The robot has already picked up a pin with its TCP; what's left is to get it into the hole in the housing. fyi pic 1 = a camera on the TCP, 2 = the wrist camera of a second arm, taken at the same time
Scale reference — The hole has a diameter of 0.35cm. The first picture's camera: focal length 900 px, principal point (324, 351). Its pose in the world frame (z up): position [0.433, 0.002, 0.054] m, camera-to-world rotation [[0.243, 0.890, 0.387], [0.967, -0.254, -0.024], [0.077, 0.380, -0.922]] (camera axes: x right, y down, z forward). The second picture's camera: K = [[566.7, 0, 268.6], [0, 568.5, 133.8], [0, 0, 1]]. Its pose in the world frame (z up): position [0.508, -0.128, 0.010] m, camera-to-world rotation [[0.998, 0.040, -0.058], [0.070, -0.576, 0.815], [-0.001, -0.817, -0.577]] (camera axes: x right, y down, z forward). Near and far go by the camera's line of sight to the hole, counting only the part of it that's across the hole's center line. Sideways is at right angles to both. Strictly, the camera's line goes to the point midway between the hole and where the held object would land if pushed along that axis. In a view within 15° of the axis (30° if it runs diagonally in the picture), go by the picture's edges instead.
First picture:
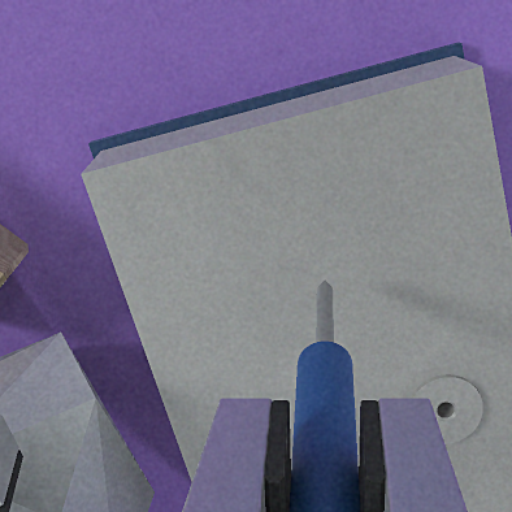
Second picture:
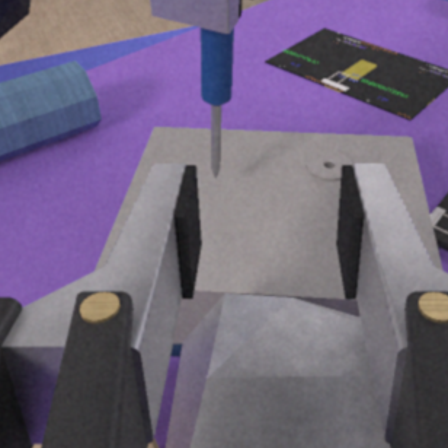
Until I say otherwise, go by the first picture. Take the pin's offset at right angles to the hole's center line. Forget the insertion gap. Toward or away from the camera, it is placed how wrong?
Too much toward the camera
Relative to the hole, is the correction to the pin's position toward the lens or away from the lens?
Away from the lens
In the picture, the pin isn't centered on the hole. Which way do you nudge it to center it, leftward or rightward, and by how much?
Rightward, 12.5 mm
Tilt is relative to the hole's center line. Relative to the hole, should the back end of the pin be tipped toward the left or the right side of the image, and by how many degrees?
Toward the right side, 6 degrees
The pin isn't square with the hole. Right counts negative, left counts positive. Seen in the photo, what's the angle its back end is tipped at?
6°
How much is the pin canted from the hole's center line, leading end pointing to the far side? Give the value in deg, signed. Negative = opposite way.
-4
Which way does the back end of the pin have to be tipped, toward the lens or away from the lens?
Toward the lens
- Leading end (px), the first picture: (324, 281)
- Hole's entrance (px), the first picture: (446, 411)
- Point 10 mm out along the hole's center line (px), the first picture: (456, 434)
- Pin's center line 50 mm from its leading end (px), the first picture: (324, 437)
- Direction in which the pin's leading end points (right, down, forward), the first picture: [0.00, -0.47, 0.88]
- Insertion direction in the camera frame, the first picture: [-0.08, -0.38, 0.92]
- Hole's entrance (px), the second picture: (329, 164)
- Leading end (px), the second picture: (215, 178)
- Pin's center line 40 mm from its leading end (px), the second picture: (216, 66)
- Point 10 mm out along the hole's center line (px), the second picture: (331, 138)
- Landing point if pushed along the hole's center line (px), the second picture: (216, 192)
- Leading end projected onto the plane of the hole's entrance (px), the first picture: (322, 271)
